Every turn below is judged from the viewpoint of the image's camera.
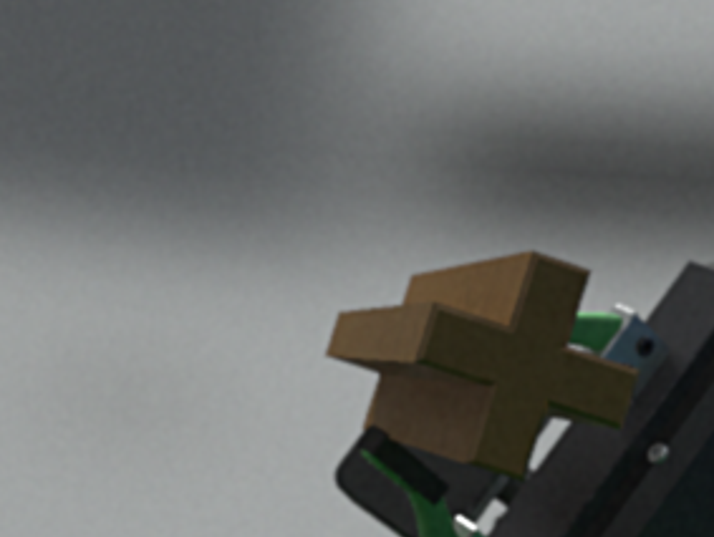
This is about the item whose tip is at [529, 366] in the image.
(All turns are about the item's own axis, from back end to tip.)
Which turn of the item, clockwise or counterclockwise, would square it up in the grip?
Clockwise
